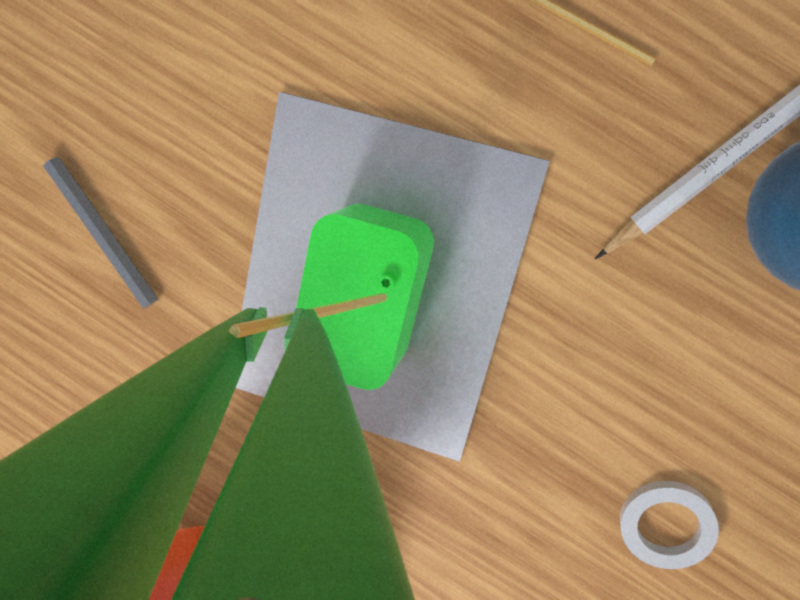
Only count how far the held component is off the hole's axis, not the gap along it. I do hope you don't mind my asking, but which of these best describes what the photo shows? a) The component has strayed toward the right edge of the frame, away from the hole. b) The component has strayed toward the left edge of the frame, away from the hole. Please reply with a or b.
a
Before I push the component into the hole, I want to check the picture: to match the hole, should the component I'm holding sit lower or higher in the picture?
higher
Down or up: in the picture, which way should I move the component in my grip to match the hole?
up
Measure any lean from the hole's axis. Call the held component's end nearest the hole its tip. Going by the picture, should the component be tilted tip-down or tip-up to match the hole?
tip-up
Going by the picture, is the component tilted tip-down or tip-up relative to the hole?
tip-down
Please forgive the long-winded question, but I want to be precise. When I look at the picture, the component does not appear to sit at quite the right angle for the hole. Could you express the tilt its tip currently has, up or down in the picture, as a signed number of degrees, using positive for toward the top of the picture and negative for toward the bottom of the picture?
-9°
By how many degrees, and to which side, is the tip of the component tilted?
8° to the right
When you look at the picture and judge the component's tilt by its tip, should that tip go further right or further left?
The tip should go further left.
